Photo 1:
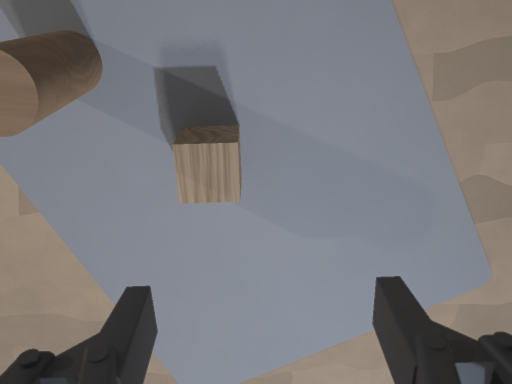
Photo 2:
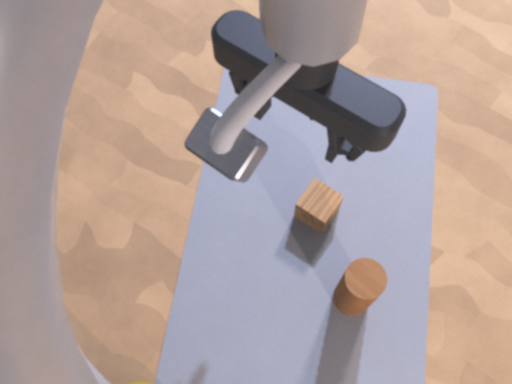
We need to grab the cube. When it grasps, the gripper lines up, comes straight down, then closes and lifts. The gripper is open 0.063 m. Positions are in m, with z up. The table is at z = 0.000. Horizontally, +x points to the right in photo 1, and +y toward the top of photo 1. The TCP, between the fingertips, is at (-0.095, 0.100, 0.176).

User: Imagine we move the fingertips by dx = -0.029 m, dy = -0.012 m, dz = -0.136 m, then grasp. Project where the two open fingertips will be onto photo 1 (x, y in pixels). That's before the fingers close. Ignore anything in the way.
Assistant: (153, 174) and (262, 169)

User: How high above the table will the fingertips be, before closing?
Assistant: 0.040 m

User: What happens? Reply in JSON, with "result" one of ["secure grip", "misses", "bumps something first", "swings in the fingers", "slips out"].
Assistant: {"result": "misses"}

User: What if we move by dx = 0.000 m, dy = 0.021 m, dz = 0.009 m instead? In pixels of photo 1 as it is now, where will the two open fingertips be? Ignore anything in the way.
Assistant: (139, 264) and (392, 254)

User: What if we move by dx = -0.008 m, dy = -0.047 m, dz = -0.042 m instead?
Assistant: (166, 335) and (318, 330)

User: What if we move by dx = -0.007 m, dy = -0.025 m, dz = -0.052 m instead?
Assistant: (168, 278) and (319, 272)

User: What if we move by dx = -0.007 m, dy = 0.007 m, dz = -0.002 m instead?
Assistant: (127, 287) and (349, 278)

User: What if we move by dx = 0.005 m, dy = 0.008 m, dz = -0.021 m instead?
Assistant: (181, 246) and (376, 238)
